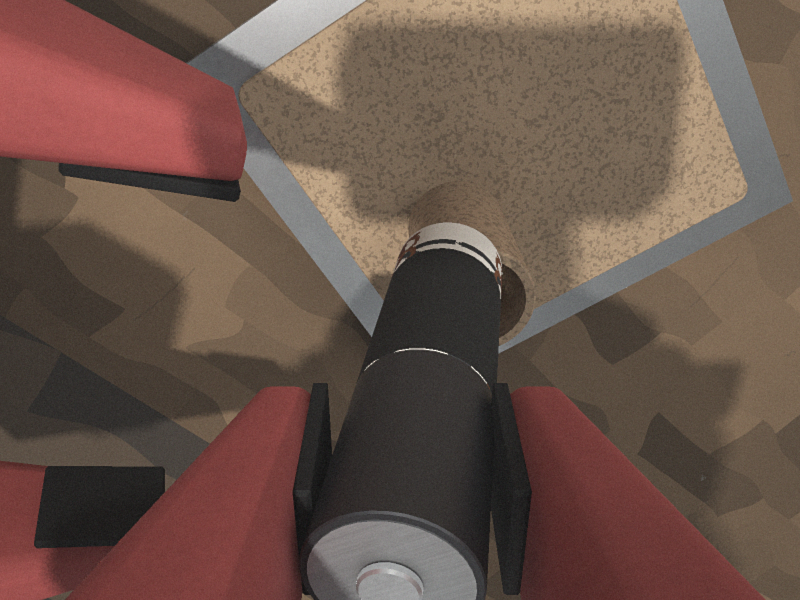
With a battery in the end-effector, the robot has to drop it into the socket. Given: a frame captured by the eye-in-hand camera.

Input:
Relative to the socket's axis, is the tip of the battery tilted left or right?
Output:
right
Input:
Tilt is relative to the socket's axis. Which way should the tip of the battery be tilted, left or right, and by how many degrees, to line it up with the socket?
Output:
Left, 11 degrees
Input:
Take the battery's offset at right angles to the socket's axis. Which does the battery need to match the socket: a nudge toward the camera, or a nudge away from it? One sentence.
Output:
It needs a nudge away from the camera.
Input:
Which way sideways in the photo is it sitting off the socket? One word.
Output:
left
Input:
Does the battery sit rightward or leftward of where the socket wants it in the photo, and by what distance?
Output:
Leftward, 3 mm
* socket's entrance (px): (477, 303)
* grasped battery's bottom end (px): (449, 269)
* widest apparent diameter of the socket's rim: 98 px
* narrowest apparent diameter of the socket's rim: 83 px
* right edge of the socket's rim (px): (525, 290)
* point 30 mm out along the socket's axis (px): (503, 393)
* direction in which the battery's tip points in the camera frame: [0.14, -0.50, 0.86]
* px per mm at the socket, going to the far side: 4.3
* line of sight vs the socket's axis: 31°
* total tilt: 11°
